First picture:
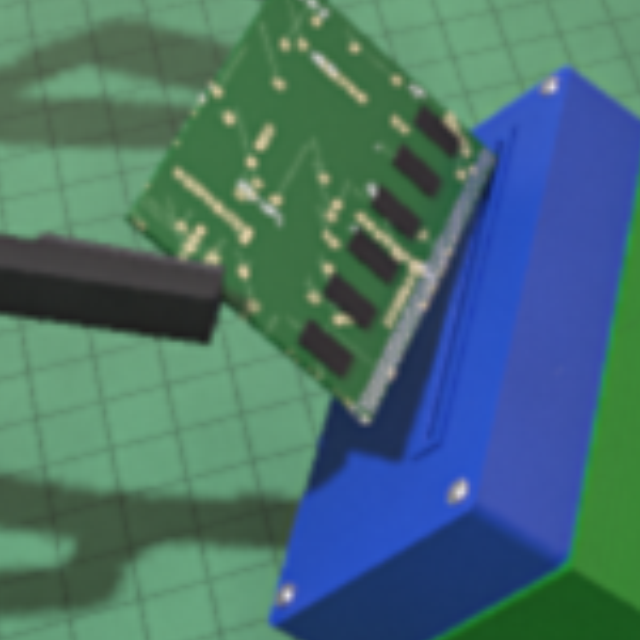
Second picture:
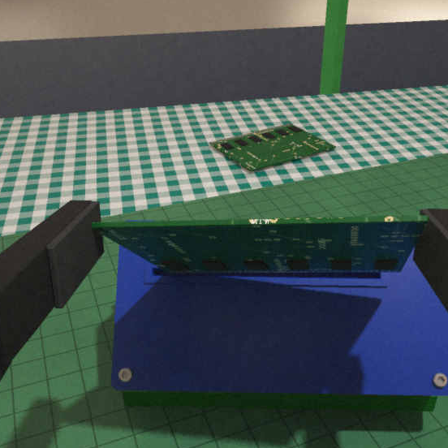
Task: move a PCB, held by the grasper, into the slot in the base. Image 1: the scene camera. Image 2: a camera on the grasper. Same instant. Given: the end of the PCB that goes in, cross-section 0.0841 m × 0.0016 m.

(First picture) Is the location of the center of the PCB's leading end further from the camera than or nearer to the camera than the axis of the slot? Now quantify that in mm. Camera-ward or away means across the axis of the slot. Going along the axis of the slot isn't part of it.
Nearer, 3 mm

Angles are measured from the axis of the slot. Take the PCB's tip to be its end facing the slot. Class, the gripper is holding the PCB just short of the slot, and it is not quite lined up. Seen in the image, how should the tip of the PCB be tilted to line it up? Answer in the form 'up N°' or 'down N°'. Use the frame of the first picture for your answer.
up 7°

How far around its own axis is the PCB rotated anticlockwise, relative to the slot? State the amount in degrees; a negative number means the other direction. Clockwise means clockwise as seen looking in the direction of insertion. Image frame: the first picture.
-1

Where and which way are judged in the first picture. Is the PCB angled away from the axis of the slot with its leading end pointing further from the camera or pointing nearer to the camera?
Nearer

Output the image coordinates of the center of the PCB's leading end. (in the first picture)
(436, 281)

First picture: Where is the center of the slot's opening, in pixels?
(465, 281)

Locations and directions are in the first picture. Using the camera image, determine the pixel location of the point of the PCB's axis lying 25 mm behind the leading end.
(350, 206)

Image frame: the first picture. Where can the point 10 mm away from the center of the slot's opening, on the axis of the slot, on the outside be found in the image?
(430, 257)

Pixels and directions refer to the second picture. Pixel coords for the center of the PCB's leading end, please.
(280, 270)

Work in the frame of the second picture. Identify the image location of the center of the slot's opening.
(266, 273)

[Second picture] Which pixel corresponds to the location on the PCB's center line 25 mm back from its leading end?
(270, 255)

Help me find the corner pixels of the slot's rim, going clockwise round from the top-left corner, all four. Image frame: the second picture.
(155, 268), (377, 271), (377, 278), (155, 275)

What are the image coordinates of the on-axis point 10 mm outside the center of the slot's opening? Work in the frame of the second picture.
(266, 268)

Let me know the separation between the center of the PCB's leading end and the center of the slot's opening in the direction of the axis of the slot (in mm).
7 mm

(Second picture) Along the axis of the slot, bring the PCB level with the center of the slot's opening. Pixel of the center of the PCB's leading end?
(279, 273)

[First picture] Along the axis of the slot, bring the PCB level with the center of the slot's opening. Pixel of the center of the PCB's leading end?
(461, 298)

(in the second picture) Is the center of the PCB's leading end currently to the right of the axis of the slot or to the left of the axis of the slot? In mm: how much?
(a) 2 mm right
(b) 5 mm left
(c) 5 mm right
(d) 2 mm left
c
